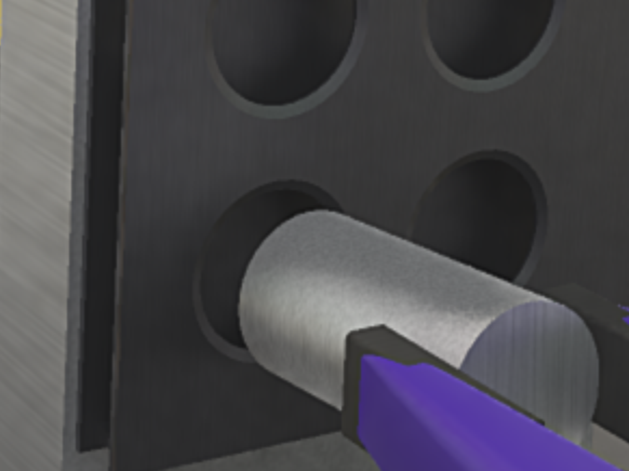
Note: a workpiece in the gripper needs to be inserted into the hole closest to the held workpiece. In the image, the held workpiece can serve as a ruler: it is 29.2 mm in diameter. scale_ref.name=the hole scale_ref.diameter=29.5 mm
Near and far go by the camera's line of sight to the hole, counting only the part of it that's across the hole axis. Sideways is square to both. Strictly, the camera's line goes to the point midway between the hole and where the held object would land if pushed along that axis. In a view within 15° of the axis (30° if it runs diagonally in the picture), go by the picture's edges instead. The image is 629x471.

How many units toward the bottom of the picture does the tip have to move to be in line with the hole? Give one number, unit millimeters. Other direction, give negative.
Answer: -0.1

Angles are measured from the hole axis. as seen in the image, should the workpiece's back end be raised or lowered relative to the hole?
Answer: it should be lowered.

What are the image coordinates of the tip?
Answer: (310, 294)

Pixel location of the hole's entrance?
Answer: (274, 271)

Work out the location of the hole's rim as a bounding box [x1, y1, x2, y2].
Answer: [202, 190, 344, 351]

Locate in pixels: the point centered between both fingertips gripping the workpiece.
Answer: (460, 356)

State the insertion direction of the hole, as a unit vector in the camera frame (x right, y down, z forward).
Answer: [-0.47, -0.19, 0.86]

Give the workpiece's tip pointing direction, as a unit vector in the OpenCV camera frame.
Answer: [-0.50, -0.12, 0.86]

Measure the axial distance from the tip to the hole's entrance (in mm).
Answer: 11.2 mm

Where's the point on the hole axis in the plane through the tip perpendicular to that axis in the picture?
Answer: (310, 294)

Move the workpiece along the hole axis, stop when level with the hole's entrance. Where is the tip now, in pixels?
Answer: (274, 272)

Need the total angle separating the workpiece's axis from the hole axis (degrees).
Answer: 4°
